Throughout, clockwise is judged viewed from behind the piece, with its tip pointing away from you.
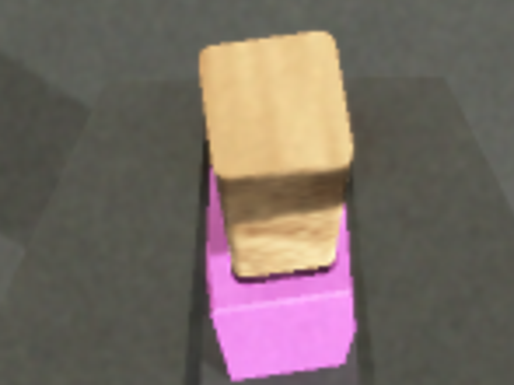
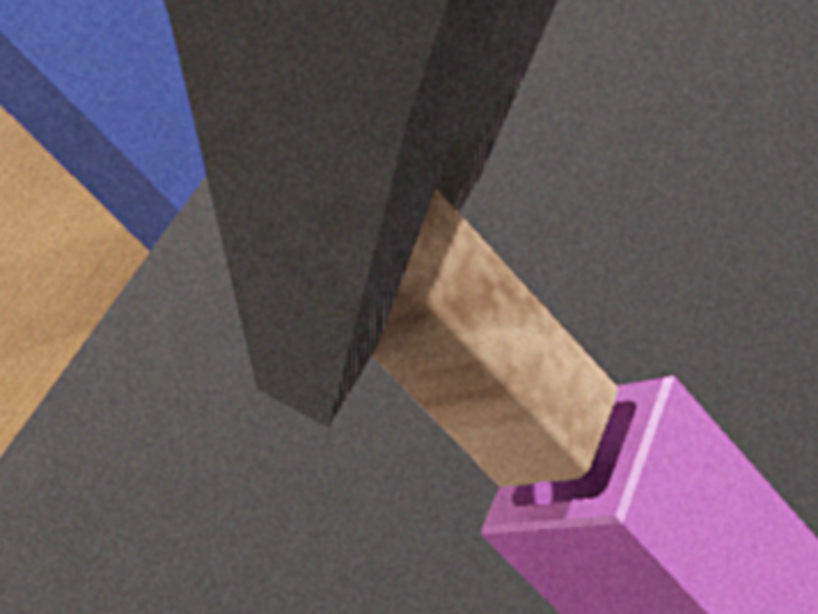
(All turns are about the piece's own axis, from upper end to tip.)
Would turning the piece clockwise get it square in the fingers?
yes
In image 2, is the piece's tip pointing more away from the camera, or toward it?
away
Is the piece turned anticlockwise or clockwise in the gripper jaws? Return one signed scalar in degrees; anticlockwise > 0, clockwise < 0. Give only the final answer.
+7
